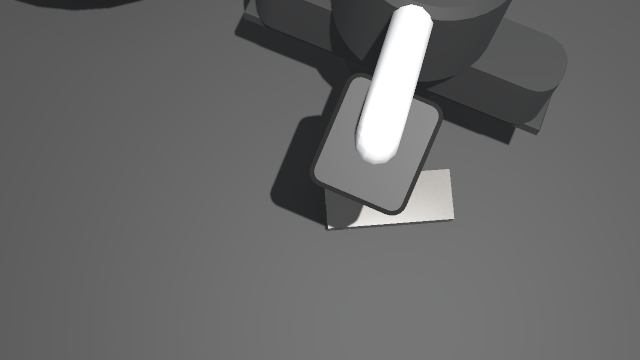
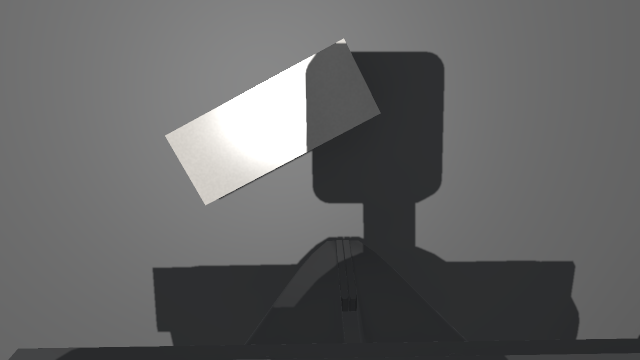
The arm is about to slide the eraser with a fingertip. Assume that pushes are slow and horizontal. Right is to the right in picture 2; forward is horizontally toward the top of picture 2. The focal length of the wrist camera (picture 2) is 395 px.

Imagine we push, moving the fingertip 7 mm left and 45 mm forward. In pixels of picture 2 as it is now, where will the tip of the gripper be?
(320, 101)

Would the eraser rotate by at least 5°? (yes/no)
yes
